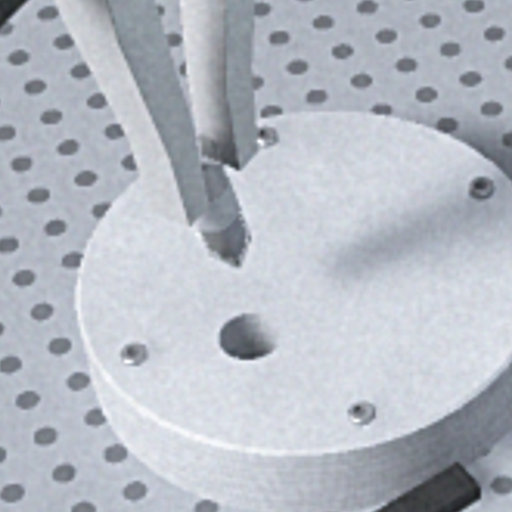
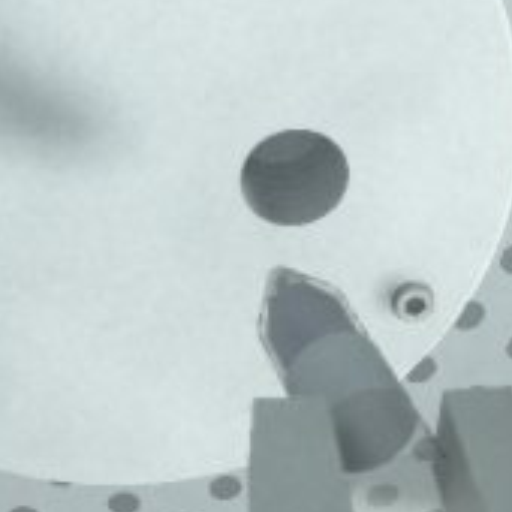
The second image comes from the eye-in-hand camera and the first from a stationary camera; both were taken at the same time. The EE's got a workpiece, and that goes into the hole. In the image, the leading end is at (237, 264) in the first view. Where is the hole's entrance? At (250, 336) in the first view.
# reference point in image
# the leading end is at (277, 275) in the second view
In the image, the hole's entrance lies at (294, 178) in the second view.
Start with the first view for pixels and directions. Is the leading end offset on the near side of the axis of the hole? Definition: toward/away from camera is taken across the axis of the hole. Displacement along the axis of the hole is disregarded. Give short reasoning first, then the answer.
The first view: leading end at (237, 264), hole at (250, 336)
The second view: leading end at (277, 275), hole at (294, 178)
Let g be the gap along the axis, d the offset away from the first view's camera, and s the offset to the right in the first view
s ≈ 0.0 mm
In the first view it looks 15.1 mm out along the axis: 0.68 g + 0.73 d = 15.1
In the second view it looks -4.6 mm across the axis (right is positive): -0.9 d - 0.43 s = -4.6
Solving: g = 16.7 mm, d = 5.1 mm
So: no
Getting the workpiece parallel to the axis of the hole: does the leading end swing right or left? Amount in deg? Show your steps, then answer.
Leading end at (237, 264)
20 mm back along its center line: (213, 208)
If it were straight, that would be at (224, 195)
The difference has a component of 13.2 px left
At about 4.99 px/mm, that's 13.2 / 4.99 = 2.6 mm
Its tail end leans asin(2.6 / 20) = 7° that way, so its leading end points right
So: left, 7 deg
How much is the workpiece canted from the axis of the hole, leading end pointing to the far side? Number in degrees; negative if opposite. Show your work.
Leading end at (237, 264)
20 mm back along its center line: (213, 208)
If it were straight, that would be at (224, 195)
The difference has a component of 9.4 px to the near side
At about 3.51 px/mm, that's 9.4 / 3.51 = 2.7 mm
Its tail end leans asin(2.7 / 20) = 8° that way, so its leading end points to the far side
So: 8
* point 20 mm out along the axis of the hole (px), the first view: (238, 270)
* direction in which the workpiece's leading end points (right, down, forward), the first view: [0.12, 0.49, 0.86]
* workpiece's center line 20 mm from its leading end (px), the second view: (336, 379)
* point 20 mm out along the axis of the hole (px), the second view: (317, 263)
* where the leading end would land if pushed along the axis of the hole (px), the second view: (262, 203)
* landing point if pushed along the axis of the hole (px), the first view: (247, 318)
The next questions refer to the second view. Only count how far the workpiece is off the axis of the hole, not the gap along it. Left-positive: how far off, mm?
4.5 mm
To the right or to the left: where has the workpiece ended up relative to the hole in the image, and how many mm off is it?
To the left, 4.5 mm
